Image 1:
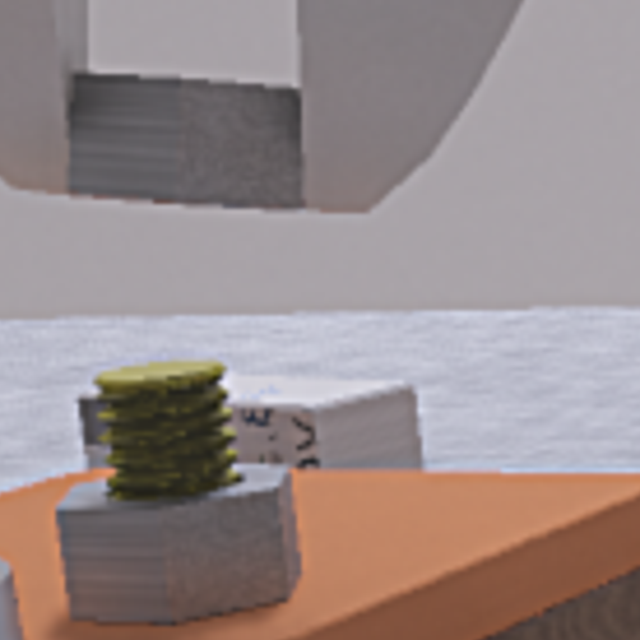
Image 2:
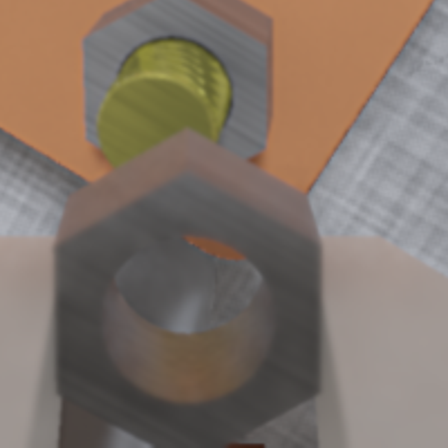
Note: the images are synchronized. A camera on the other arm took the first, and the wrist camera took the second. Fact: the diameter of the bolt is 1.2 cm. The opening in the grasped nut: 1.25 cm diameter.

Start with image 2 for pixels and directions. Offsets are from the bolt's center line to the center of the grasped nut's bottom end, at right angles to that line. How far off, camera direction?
2.7 mm too far from the camera.

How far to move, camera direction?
2.7 mm toward the camera.

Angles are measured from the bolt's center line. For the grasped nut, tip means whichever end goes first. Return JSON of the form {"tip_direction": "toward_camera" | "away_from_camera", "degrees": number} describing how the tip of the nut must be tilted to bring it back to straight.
{"tip_direction": "toward_camera", "degrees": 8}

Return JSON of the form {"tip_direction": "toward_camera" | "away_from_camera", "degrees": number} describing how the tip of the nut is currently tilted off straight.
{"tip_direction": "away_from_camera", "degrees": 8}

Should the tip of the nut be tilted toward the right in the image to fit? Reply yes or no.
yes

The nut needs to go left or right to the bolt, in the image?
Left

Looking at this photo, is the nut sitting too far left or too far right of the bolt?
It's sitting too far right.
